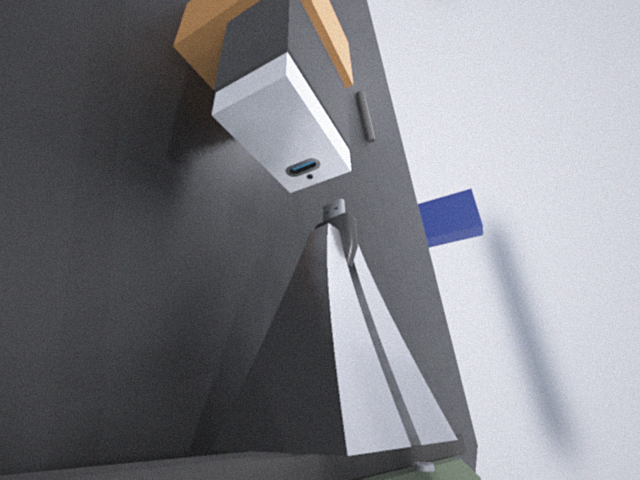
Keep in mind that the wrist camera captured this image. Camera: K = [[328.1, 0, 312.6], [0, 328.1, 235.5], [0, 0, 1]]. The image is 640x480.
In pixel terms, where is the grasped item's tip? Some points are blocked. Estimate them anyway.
(333, 203)
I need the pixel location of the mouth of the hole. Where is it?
(302, 167)
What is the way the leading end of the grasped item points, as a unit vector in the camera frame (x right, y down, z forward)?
[-0.02, -0.87, 0.50]
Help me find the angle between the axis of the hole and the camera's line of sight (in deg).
49°
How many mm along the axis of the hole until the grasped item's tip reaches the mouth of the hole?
0.2 mm
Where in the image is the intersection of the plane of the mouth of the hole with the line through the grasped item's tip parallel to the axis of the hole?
(333, 203)
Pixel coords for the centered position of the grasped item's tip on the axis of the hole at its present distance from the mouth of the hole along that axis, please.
(302, 168)
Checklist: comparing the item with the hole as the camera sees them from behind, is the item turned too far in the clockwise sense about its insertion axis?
No
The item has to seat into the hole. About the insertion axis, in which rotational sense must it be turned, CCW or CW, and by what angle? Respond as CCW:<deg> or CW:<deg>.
CW:11
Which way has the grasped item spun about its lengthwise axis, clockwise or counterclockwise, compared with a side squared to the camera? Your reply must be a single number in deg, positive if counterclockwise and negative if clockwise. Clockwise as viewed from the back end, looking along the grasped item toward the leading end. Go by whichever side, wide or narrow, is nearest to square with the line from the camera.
34
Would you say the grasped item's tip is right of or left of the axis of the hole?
Right
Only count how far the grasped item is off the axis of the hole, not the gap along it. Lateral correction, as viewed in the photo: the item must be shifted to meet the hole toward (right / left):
Left
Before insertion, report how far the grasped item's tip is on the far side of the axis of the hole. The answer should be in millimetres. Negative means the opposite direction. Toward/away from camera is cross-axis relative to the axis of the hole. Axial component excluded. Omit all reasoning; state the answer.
18.2
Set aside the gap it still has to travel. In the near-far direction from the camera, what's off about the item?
It's too far from the camera.
